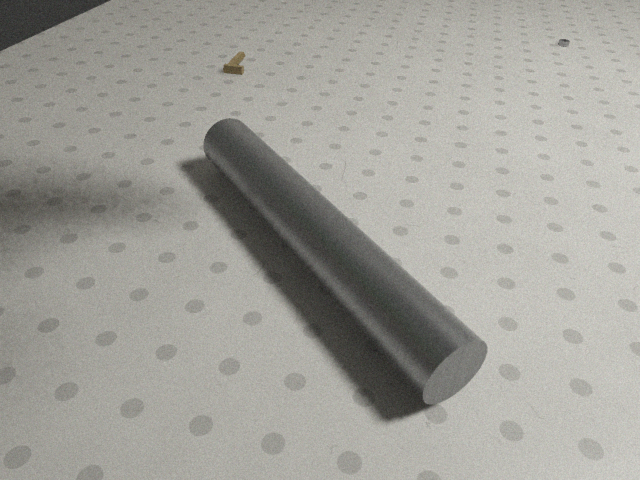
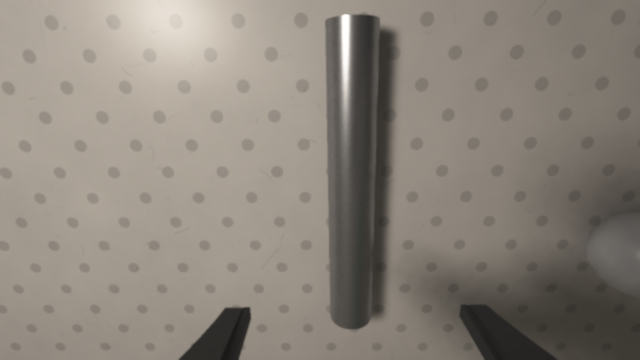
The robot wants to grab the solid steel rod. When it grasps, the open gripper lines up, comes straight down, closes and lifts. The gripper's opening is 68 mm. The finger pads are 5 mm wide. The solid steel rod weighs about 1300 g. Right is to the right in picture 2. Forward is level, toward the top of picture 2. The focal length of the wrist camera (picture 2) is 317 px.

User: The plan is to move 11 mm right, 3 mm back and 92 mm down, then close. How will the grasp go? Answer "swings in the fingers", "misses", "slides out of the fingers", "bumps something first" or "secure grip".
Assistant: misses
